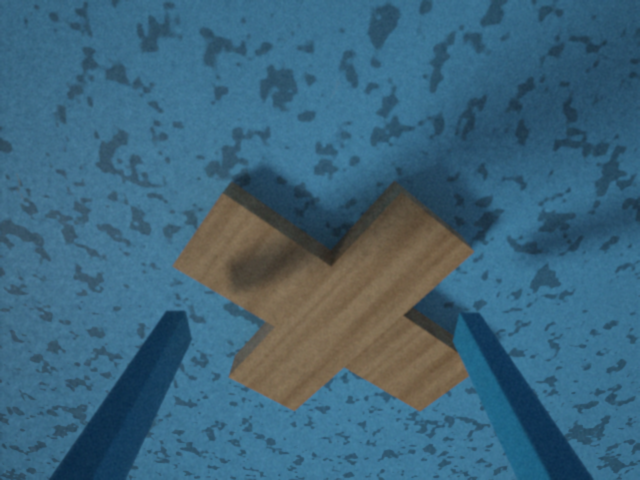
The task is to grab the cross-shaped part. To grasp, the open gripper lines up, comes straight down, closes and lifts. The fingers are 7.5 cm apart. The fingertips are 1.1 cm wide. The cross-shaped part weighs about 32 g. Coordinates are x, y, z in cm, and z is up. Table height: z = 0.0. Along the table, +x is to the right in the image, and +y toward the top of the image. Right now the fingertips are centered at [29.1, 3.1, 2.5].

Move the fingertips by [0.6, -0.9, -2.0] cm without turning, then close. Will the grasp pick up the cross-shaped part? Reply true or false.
true
